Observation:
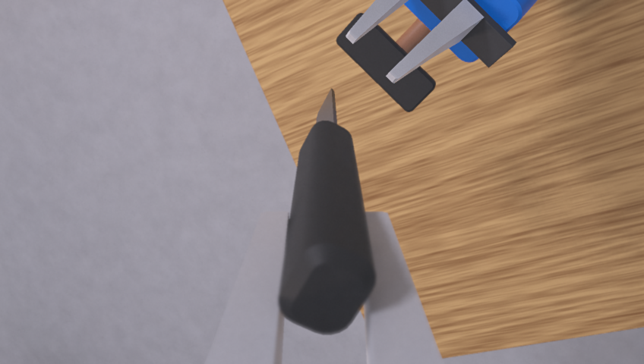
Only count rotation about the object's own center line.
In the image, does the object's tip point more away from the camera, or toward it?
Away
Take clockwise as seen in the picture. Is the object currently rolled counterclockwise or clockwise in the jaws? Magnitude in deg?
Clockwise, 27.8 degrees
